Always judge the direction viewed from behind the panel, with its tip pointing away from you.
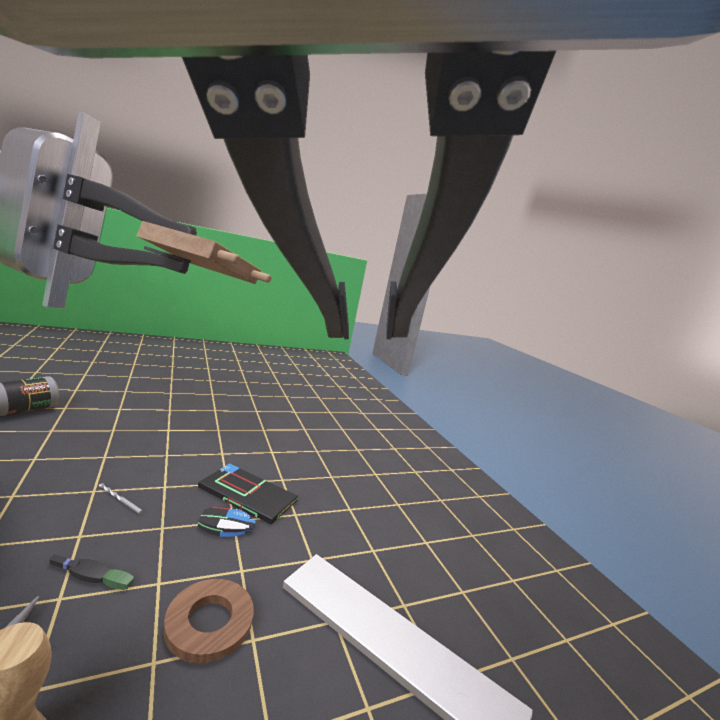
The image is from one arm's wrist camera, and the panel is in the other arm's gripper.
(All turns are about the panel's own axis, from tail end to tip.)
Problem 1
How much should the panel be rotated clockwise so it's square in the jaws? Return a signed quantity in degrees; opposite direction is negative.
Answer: 10

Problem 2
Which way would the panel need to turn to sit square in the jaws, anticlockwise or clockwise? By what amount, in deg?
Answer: 10° clockwise
